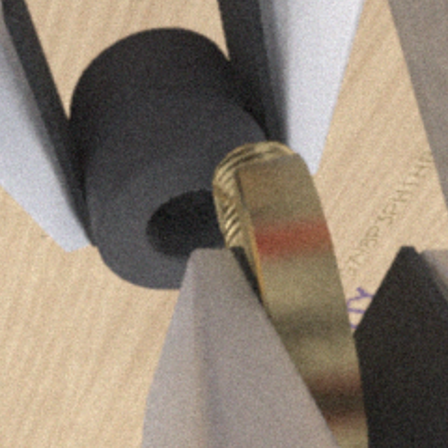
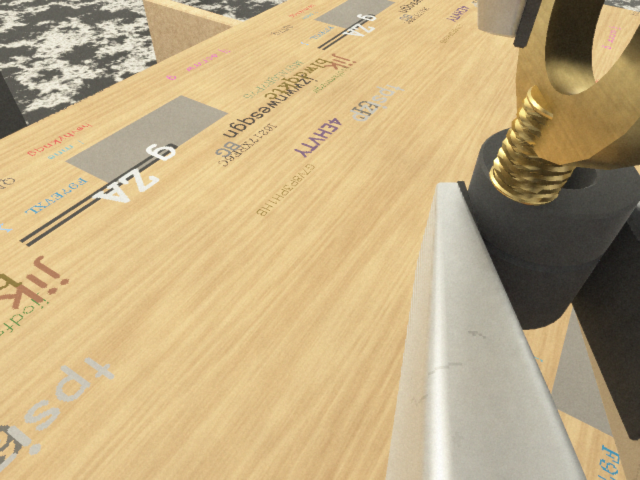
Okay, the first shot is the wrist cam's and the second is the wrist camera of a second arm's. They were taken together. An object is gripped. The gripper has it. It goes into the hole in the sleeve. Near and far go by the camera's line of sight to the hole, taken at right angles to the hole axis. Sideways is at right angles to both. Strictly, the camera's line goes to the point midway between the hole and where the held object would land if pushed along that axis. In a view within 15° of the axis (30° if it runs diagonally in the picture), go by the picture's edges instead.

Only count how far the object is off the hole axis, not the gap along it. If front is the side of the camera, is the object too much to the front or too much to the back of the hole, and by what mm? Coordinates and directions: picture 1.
Too much to the front, 4.7 mm.

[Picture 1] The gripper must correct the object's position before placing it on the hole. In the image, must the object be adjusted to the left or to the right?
To the left

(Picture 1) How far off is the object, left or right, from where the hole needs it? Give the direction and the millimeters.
7.2 mm right

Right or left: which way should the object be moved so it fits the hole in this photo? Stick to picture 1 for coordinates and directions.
left

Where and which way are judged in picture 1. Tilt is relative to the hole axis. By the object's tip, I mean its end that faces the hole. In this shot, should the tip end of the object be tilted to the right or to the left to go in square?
It should be tilted to the left.

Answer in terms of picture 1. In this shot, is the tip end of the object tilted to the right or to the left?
It's tilted to the right.

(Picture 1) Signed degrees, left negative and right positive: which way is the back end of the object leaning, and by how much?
-5.5°
